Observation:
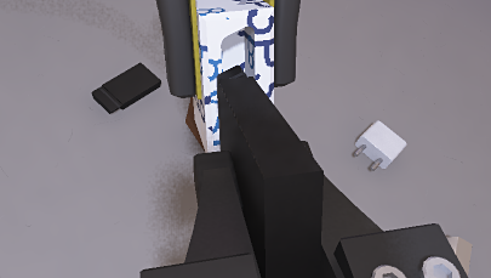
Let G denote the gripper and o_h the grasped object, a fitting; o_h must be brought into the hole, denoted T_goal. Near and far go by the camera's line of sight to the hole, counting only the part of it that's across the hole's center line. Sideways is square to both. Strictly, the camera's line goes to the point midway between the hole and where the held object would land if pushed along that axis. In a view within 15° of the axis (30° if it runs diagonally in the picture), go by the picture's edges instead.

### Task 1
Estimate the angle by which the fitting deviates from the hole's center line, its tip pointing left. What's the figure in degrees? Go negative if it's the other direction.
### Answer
-1
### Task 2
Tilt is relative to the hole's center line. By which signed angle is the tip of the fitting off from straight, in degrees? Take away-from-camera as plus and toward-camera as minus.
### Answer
+2°
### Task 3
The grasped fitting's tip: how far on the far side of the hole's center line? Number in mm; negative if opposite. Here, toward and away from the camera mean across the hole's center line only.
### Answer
5.8
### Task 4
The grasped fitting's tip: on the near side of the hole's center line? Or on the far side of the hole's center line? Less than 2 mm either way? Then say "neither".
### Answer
far side
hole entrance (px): (239, 82)
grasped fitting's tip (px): (229, 113)
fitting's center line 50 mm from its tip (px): (279, 223)
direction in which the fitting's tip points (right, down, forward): [-0.17, -0.35, 0.92]
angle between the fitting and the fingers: 25°
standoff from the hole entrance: 1.7 mm
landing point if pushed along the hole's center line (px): (228, 110)
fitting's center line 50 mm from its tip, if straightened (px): (288, 227)
